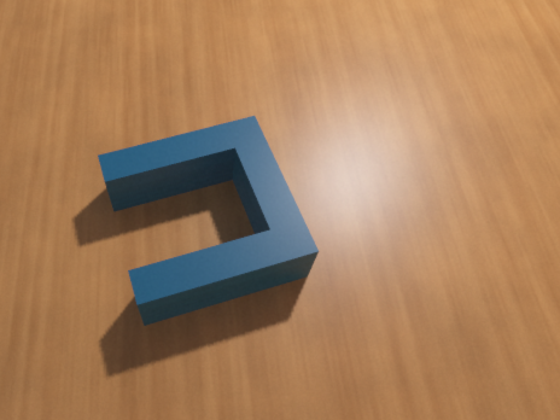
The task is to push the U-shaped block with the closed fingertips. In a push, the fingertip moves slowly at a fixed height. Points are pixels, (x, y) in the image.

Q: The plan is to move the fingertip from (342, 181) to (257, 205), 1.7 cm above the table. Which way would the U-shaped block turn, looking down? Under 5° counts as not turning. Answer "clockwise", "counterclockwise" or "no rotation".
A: no rotation
